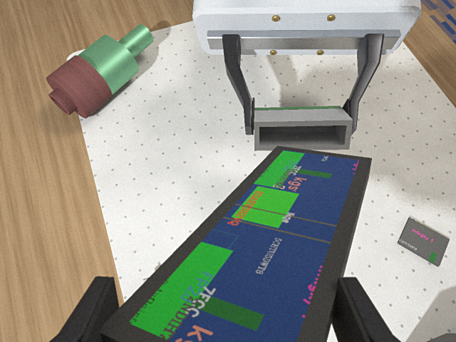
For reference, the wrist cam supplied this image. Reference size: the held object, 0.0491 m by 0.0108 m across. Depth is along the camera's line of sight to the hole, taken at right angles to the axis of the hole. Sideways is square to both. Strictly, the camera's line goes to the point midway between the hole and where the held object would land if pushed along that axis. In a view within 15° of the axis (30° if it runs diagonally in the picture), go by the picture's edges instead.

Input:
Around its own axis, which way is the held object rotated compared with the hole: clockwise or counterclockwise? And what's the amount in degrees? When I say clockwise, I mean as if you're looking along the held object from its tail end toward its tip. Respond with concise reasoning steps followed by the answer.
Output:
Across its tip, its midline runs from (277, 154) to (370, 167)
Matched to the hole, that would run from (277, 154) to (370, 167)
So it's rolled about 0°
Answer: 0°
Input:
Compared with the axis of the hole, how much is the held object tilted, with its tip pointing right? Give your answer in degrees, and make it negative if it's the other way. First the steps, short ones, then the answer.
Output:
Tip at (321, 160)
50 mm back along its center line: (294, 205)
If it were straight, that would be at (342, 210)
The difference has a component of 43.0 px left
At about 2.52 px/mm, that's 43.0 / 2.52 = 17.1 mm
Its tail end leans asin(17.1 / 50) = 20° that way, so its tip points right
Answer: 20
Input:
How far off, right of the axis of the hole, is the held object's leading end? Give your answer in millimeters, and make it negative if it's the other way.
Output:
4.5
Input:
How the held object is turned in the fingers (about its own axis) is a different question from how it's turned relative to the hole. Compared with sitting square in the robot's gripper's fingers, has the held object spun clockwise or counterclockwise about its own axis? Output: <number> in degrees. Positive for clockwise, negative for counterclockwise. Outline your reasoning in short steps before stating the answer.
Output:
Across its tip, its midline runs from (277, 154) to (370, 167)
Square in the fingers, that would run from (277, 152) to (370, 170)
So it's rolled about 3° counterclockwise
Answer: -3
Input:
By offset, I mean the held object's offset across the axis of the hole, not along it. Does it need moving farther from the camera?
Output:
No.
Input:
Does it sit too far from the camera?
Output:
Yes.
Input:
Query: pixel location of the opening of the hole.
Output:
(302, 135)
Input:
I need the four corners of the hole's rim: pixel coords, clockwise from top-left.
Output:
(259, 126), (346, 125), (344, 144), (259, 146)
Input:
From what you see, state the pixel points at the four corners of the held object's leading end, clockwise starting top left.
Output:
(277, 145), (372, 158), (368, 177), (276, 163)
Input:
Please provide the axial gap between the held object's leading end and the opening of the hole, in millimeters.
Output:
24.7 mm
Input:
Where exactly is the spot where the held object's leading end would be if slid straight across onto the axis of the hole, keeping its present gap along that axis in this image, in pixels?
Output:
(307, 151)
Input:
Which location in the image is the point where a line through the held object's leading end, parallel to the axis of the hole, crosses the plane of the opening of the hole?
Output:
(313, 144)
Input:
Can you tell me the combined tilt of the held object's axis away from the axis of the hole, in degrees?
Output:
22°
